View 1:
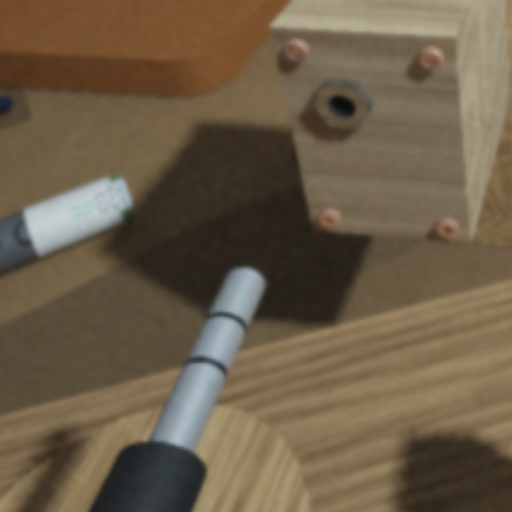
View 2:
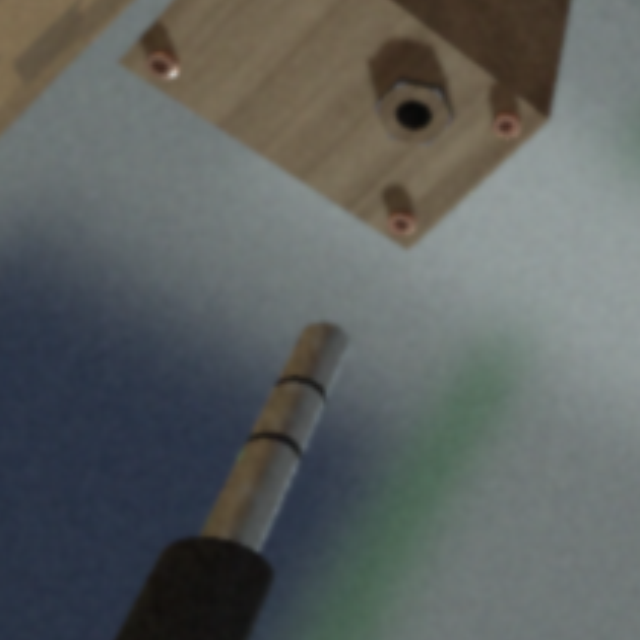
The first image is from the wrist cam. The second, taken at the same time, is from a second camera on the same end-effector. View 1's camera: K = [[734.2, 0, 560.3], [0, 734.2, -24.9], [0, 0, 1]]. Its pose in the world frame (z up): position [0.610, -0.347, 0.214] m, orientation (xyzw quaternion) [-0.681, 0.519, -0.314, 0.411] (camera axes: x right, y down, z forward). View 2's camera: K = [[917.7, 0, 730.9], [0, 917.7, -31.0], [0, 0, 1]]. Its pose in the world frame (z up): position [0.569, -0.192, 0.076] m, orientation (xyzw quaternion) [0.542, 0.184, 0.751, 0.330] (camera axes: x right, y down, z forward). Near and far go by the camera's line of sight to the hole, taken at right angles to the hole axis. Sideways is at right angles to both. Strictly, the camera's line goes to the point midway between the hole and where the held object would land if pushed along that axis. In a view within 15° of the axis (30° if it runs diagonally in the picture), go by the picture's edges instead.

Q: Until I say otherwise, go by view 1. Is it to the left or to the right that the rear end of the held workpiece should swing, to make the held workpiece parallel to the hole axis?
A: left

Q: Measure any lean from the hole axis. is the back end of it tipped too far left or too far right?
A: right

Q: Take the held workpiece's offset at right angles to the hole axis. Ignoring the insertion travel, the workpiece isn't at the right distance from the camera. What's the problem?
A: It's too close to the camera.

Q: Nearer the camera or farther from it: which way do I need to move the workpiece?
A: Farther from it.

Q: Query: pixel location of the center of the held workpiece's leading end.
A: (247, 277)

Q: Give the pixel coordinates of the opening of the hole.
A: (341, 106)

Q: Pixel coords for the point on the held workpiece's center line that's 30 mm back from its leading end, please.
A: (162, 466)

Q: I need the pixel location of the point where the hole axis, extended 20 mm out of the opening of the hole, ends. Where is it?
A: (305, 167)

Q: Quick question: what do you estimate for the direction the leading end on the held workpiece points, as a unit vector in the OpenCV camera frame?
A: [0.00, -0.47, 0.88]

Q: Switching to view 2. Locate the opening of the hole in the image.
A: (413, 115)

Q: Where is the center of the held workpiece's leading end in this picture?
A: (328, 333)

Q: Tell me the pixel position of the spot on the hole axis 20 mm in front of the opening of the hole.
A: (384, 184)

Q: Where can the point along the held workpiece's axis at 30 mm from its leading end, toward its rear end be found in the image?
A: (217, 569)

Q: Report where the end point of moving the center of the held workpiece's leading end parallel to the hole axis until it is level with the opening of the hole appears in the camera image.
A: (414, 128)

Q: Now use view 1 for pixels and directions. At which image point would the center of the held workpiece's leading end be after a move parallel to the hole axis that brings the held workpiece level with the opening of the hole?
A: (349, 101)

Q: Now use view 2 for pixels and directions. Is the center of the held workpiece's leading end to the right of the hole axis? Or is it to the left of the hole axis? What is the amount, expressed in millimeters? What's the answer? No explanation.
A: right, 1 mm

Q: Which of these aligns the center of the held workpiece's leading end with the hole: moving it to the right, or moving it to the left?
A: left

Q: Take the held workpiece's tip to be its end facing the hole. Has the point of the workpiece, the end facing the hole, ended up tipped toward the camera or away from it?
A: Toward the camera

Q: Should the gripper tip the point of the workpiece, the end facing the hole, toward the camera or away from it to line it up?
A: Away from it
